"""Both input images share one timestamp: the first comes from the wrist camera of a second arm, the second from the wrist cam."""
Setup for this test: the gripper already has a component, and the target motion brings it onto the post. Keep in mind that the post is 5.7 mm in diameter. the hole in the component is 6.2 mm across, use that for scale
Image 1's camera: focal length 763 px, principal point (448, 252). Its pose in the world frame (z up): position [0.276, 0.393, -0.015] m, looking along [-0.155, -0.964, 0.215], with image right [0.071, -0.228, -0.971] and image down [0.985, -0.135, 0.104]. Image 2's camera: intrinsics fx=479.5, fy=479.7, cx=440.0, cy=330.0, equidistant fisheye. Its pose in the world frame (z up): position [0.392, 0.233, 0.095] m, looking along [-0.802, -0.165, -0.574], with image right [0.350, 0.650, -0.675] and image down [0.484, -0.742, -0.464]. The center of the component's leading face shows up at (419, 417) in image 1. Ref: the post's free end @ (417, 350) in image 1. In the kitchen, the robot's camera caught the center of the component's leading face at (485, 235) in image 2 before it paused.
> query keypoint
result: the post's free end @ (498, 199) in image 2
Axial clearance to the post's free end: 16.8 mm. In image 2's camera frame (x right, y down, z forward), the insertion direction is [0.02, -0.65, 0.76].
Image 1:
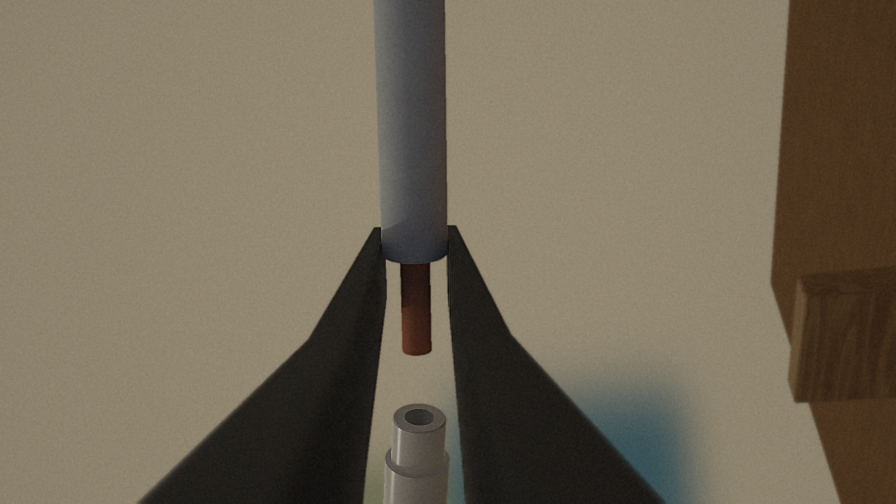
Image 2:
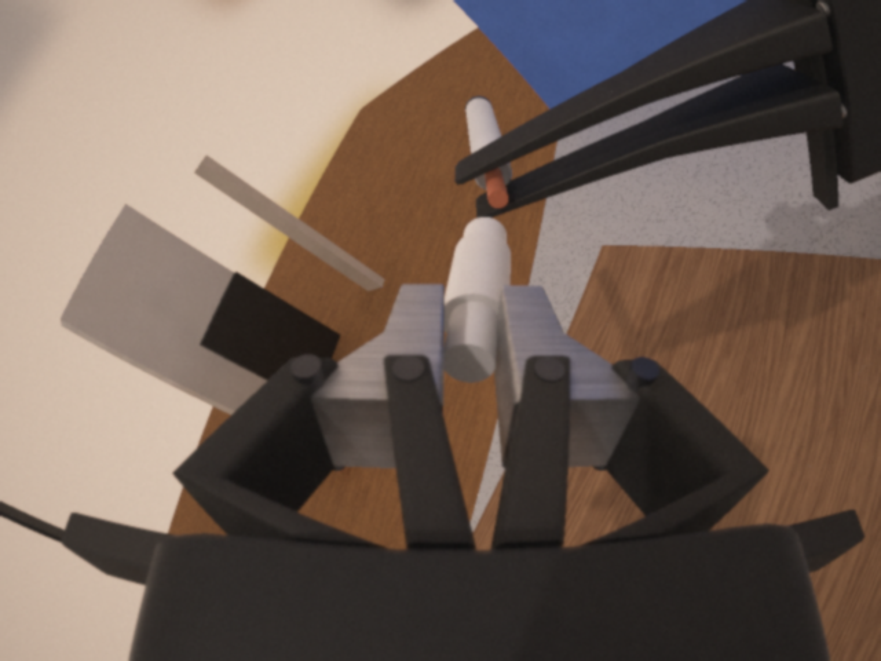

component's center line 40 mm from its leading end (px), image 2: (472, 336)
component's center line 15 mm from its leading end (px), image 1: (416, 477)
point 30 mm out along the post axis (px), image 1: (420, 488)
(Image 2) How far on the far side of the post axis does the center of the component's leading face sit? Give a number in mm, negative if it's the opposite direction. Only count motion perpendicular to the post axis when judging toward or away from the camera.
1.9
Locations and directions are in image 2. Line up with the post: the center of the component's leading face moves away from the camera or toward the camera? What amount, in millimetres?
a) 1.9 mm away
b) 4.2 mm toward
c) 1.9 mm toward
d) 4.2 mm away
c
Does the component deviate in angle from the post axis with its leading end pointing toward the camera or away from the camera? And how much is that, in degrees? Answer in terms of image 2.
away, 1 deg
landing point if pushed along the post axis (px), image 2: (481, 207)
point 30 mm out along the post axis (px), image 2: (509, 253)
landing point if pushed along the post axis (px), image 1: (417, 340)
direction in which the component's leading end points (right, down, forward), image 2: [0.14, -0.65, 0.75]
